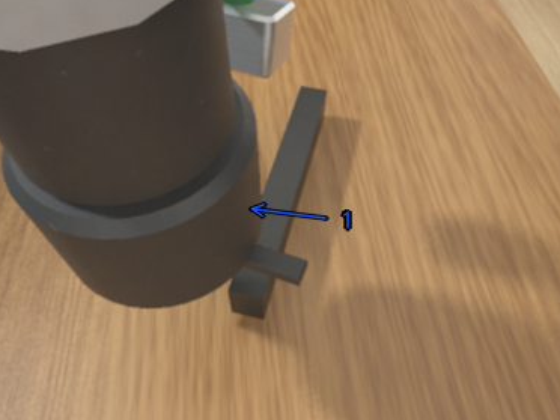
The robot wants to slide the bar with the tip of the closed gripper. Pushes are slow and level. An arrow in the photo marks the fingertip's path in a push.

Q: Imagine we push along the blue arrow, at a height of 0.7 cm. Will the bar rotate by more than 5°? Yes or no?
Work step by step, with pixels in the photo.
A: The push goes from (326, 218) to (251, 208).
In the photo, it goes mostly left.
The center of mass is at (284, 188). Projected to the push's height, it's at (284, 193).
The push's line passes below the center of mass.
Pushing left, below the center of mass, turns it clockwise.
Answer: Yes
